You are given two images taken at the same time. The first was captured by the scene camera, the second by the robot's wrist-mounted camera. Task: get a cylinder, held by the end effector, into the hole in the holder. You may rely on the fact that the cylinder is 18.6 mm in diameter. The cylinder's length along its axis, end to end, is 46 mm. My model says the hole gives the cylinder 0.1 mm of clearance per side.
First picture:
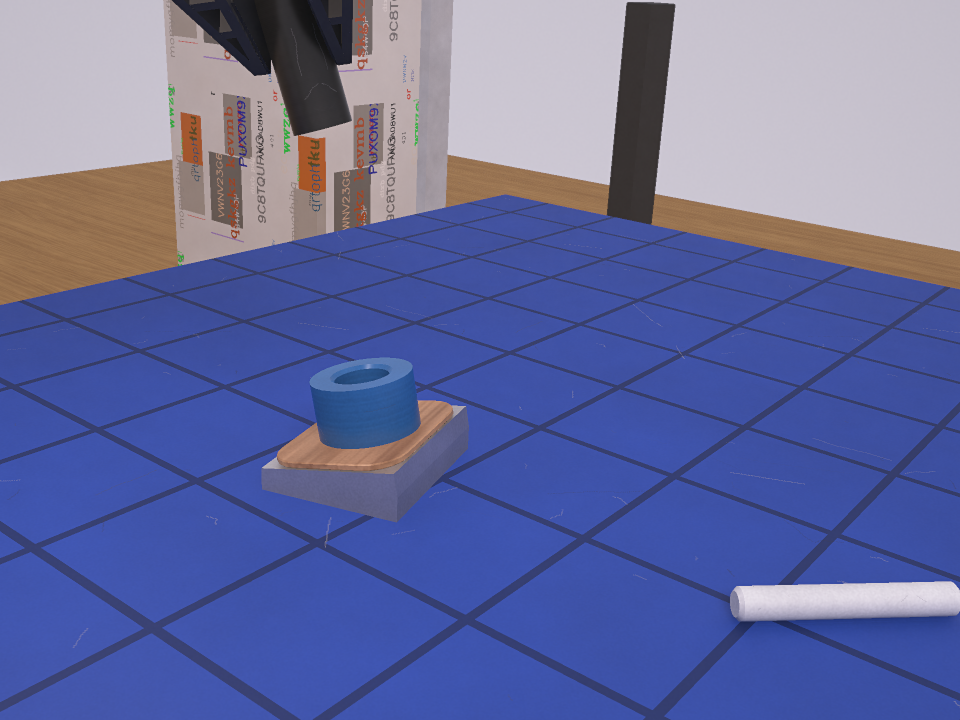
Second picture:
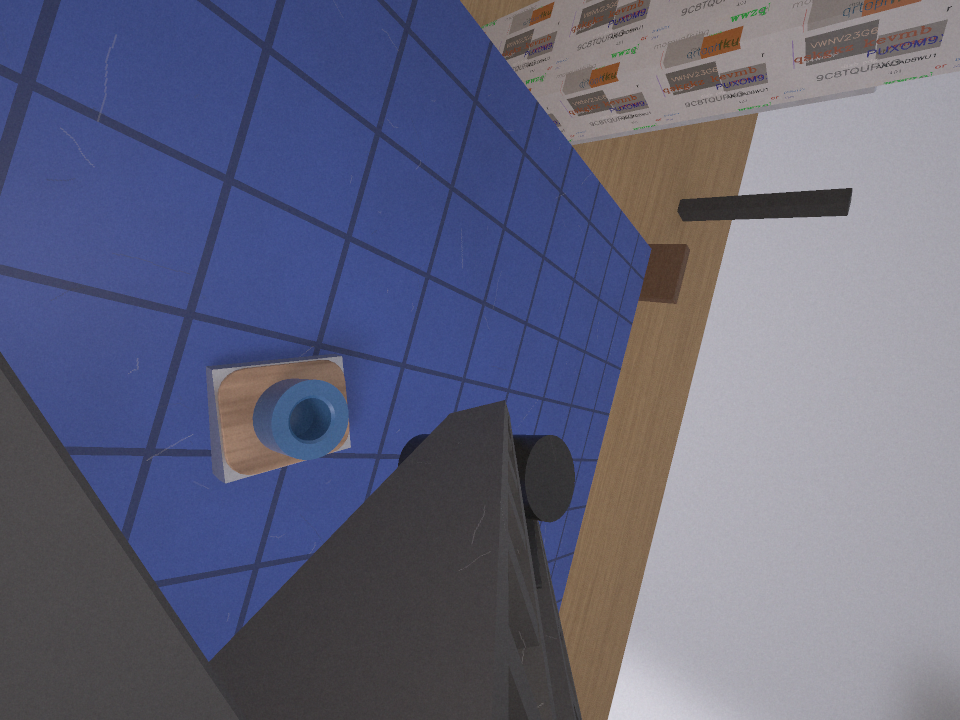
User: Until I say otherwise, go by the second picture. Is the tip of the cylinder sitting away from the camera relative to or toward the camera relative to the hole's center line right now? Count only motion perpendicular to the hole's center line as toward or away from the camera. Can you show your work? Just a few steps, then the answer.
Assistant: The second picture: tip at [424, 465], hole at [312, 419]
The first picture: tip at [323, 128], hole at [361, 373]
Let g be the gap along the axis, d the offset away from the second picture's camera, and s the offset downward in the second picture
s ≈ 7.3 mm
In the second picture it looks 33.4 mm out along the axis: 0.46 g + 0.89 d - 0.04 s = 33.4
In the first picture it looks 76.3 mm out along the axis: 0.96 g + 0.17 d - 0.23 s = 76.3
Solving: g = 82.0 mm, d = -4.5 mm
Final answer: toward
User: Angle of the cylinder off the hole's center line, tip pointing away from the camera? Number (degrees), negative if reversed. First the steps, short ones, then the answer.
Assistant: If it were straight, the cylinder would be seen about 42° from end-on
It's seen about 38° from end-on
Its rear end leans 42 - 38 = 4° toward the camera, so its tip points away from the camera
Final answer: 4
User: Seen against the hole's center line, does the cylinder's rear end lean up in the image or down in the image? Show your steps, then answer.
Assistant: Tip at [424, 465]
30 mm back along its center line: [498, 472]
If it were straight, that would be at [503, 485]
The difference has a component of 11.5 px up in the image
At about 4.18 px/mm, that's 11.5 / 4.18 = 2.8 mm
Its rear end leans asin(2.8 / 30) = 5° that way, so its tip points down in the image
Final answer: up
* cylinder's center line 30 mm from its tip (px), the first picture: [294, 28]
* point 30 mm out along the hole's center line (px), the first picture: [347, 287]
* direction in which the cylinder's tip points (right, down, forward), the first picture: [0.24, 0.93, 0.27]
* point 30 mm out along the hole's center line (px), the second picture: [349, 426]
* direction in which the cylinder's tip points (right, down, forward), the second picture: [-0.71, 0.12, 0.70]
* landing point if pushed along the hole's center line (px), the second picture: [298, 434]
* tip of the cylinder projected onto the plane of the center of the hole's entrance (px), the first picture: [364, 380]
